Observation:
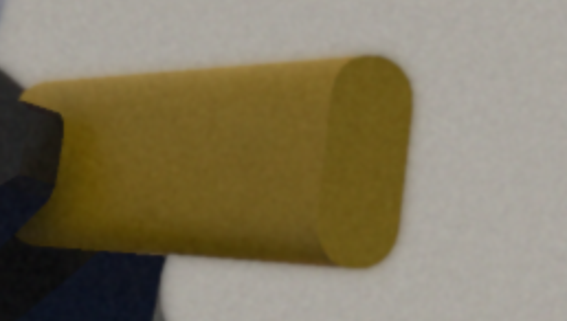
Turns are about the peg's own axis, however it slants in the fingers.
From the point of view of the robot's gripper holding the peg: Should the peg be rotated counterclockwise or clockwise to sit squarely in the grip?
Counterclockwise
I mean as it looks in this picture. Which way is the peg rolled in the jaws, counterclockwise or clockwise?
Counterclockwise
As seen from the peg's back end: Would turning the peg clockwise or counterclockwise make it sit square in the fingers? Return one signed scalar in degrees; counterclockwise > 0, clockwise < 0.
+9.4
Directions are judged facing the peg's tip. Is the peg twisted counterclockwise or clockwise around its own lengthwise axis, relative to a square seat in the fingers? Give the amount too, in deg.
Counterclockwise, 9.4°
